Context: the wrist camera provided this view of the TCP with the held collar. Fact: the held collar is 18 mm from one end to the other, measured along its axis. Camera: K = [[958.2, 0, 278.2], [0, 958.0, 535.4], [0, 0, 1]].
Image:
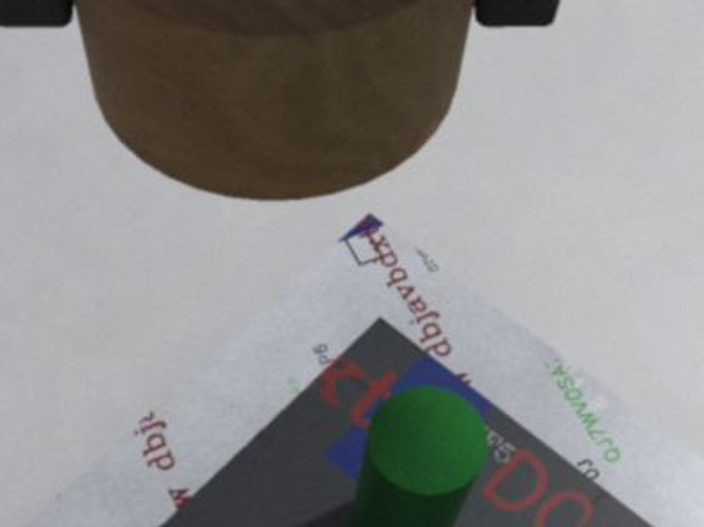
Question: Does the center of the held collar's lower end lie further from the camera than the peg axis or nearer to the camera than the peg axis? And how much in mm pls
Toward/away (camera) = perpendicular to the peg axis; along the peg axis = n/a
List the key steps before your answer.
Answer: Leading end at [274, 61], peg at [427, 438]
Gap along the axis ≈ 32.8 mm
Pushed straight on, it lands at [275, 256]
Its miss has a component of 163.0 px further from the camera
Scale that way ≈ 6.51 px/mm
Offset = 163.0 / 6.51 = 25.0 mm
=> 25.0 mm further
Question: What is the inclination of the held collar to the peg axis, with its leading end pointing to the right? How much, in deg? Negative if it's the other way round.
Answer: 1
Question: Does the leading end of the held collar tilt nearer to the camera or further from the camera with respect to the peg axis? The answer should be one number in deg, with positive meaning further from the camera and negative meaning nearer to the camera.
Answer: -3
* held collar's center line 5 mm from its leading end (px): [274, 19]
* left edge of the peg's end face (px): [367, 431]
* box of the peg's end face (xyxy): [367, 386, 487, 494]
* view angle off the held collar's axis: 50°
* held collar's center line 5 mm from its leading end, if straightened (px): [274, 21]
